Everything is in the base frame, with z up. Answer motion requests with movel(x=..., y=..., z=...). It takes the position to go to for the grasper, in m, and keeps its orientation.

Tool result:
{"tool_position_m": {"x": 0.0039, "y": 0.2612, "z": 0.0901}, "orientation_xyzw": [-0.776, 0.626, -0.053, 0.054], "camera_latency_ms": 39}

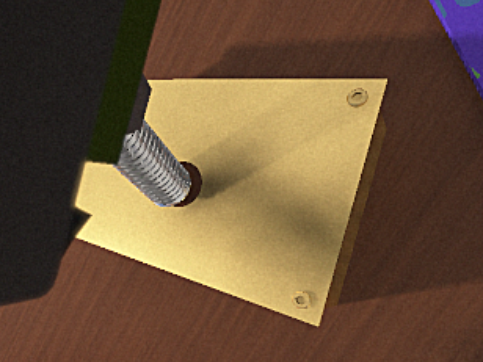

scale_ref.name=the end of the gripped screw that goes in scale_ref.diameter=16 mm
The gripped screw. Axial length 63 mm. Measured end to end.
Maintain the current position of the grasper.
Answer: movel(x=0.0039, y=0.2612, z=0.0901)
